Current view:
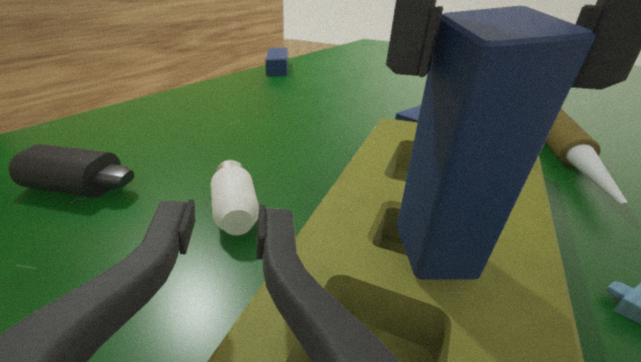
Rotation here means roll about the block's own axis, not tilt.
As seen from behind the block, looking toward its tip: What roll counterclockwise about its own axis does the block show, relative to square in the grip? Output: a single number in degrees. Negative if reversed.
25
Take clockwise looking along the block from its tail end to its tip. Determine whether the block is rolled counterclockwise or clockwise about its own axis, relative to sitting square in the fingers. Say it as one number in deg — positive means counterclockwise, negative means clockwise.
25
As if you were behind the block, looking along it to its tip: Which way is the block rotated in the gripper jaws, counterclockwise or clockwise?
Counterclockwise
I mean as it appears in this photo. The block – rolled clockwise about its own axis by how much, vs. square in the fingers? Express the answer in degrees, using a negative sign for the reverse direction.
-25
